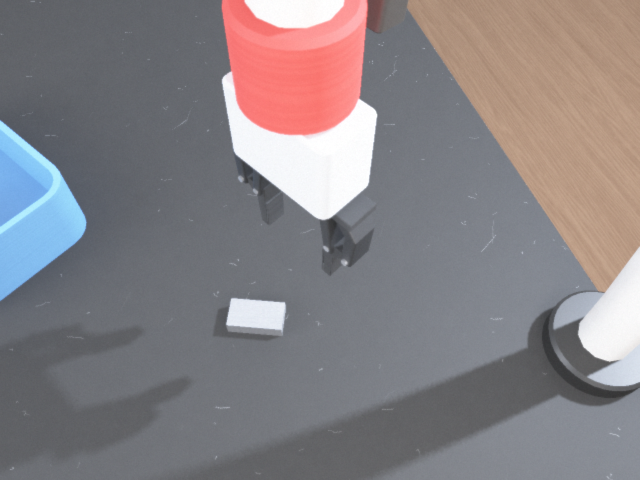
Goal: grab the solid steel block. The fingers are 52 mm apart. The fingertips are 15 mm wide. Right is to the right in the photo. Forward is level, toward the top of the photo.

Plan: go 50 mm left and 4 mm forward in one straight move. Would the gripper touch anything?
No
